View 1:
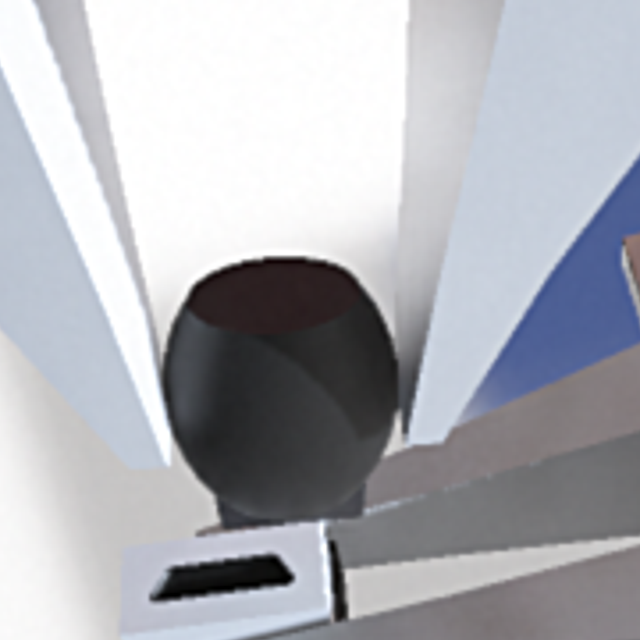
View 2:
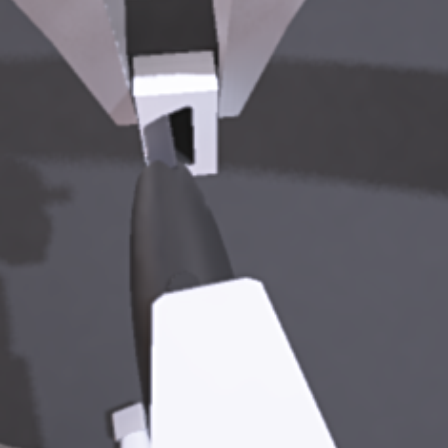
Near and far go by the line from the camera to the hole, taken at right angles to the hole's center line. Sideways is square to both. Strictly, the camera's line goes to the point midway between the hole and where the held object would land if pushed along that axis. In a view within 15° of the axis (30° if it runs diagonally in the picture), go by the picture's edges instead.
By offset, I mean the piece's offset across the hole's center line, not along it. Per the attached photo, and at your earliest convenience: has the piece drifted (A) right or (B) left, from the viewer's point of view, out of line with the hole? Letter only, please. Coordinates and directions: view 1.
A

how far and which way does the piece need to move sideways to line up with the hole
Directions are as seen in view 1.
14.9 mm left

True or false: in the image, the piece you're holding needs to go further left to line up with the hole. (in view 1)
True

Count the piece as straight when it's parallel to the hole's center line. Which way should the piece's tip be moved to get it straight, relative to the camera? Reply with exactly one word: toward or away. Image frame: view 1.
toward

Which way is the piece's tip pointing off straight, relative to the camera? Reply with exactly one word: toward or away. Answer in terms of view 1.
away

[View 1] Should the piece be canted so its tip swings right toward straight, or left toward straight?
Right
